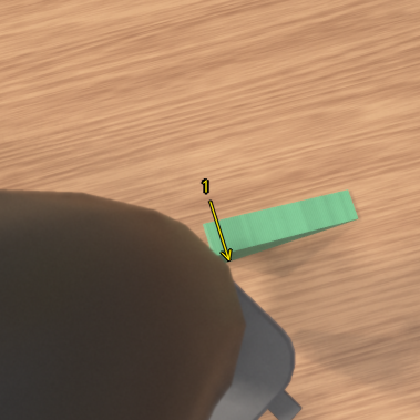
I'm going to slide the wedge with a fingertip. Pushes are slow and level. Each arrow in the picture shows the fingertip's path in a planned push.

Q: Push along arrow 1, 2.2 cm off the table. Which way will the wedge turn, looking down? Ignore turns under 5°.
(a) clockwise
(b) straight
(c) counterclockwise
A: c
